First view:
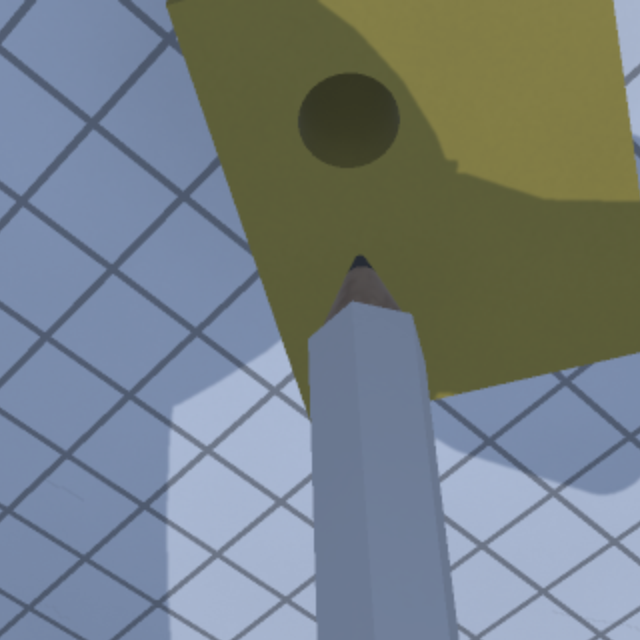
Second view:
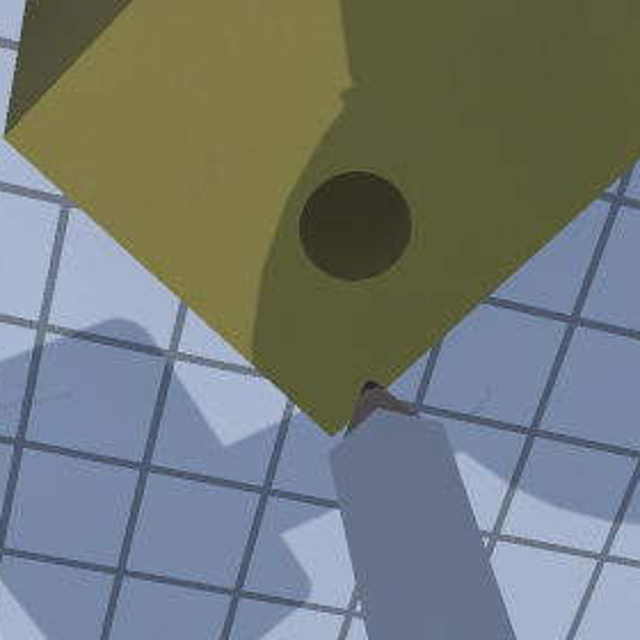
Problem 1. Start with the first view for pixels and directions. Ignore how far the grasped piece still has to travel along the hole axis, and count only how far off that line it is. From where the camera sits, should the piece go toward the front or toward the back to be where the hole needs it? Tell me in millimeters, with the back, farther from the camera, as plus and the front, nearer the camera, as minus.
+2.9 mm
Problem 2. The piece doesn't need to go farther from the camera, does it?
Yes, it does.
